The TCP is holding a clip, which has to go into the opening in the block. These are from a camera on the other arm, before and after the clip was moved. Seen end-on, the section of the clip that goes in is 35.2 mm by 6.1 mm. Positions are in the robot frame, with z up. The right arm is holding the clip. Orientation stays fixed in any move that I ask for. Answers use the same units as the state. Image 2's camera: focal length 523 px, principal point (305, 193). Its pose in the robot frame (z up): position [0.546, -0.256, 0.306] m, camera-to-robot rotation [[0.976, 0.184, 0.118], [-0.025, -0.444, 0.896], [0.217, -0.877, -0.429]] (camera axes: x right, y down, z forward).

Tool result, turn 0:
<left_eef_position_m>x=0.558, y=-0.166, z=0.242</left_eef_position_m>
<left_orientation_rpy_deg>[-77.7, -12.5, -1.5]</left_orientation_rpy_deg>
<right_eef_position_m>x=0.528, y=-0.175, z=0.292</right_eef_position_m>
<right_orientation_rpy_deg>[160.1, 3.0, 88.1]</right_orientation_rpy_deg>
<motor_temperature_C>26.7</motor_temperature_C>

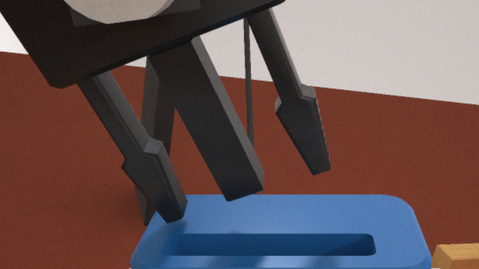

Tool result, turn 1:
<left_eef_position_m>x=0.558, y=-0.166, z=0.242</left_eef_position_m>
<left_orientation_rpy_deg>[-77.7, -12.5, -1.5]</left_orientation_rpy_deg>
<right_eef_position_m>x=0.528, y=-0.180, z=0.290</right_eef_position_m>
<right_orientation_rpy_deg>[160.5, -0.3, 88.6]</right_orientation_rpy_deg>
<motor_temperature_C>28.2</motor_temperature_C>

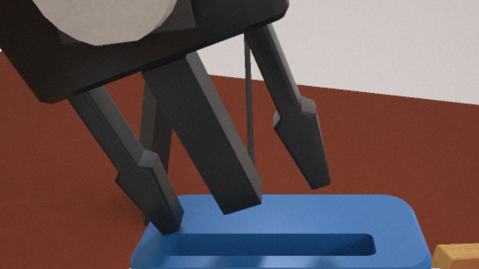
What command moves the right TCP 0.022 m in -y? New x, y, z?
x=0.528, y=-0.202, z=0.290
